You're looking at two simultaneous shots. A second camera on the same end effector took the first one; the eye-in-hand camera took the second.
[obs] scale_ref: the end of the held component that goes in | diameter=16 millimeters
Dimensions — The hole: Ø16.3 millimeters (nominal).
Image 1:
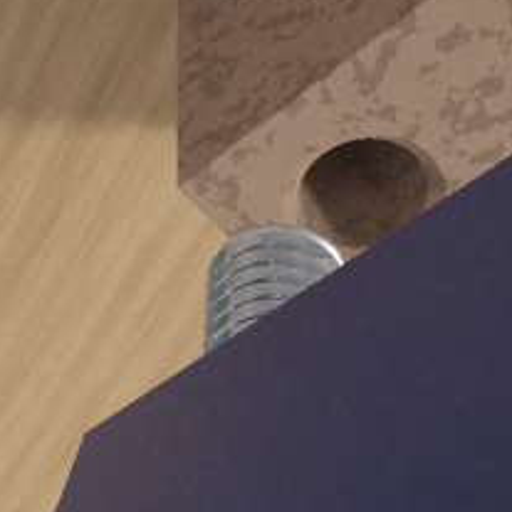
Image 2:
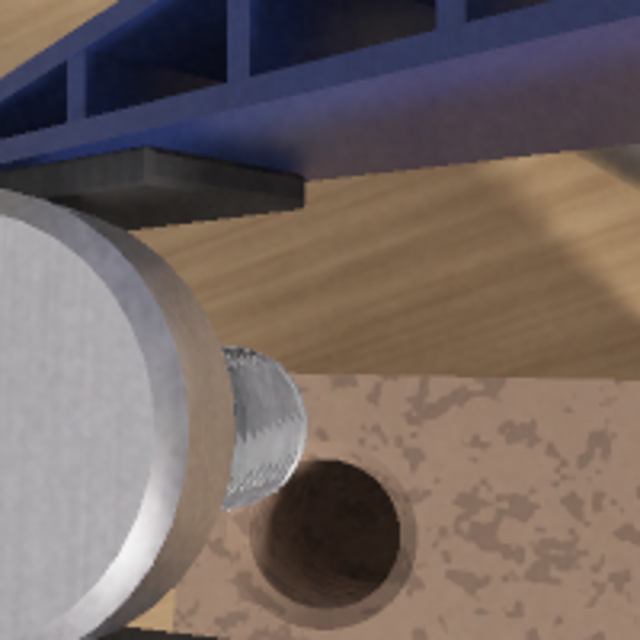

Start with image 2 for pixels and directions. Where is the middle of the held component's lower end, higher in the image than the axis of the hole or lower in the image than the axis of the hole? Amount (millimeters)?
11.5 mm higher

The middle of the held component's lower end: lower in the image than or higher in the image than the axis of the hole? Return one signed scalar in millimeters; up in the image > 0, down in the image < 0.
11.5

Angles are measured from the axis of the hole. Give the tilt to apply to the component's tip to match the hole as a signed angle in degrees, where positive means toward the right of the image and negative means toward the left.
-4°

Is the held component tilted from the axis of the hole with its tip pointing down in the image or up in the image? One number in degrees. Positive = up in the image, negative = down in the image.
0

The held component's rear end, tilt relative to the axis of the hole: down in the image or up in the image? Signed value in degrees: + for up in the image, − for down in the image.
0
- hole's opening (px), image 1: (364, 205)
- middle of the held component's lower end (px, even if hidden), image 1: (277, 275)
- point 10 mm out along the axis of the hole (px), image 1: (371, 259)
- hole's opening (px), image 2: (320, 534)
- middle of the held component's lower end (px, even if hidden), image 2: (229, 426)
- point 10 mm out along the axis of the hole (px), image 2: (302, 541)
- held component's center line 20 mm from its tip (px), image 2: (161, 427)
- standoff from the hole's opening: 18.5 mm
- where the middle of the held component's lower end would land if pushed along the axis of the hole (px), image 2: (269, 426)
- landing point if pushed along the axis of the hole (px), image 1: (270, 173)

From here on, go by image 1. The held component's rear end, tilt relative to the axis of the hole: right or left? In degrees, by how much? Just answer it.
3 degrees left
